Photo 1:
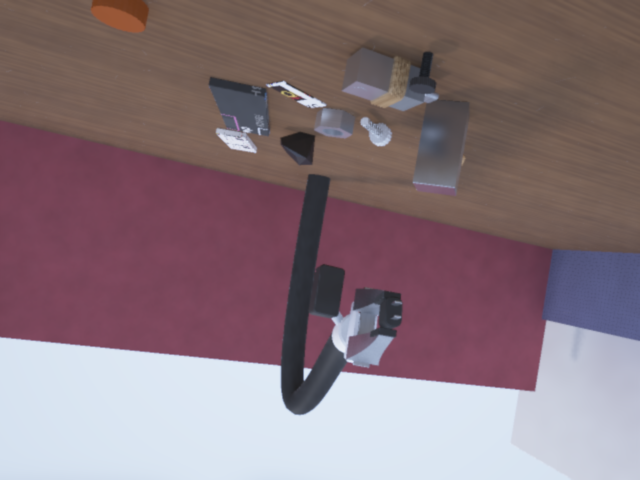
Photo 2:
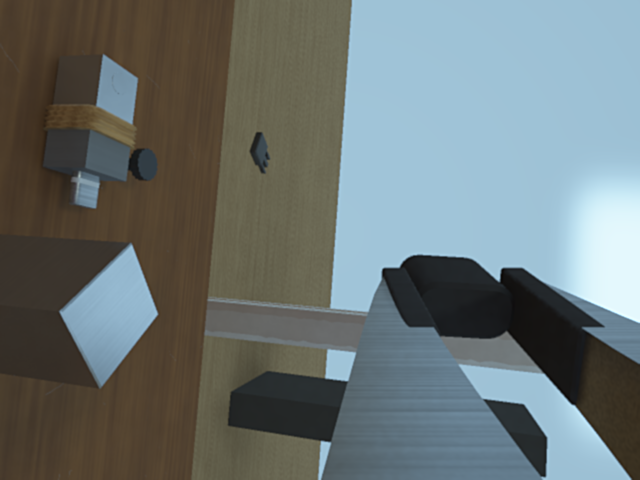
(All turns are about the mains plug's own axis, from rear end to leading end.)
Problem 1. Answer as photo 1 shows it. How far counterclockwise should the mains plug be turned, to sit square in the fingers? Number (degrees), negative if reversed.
-4
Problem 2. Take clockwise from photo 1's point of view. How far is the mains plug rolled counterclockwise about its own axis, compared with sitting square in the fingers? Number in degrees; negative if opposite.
4
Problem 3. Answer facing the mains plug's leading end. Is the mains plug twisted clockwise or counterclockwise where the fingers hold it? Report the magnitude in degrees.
4° counterclockwise
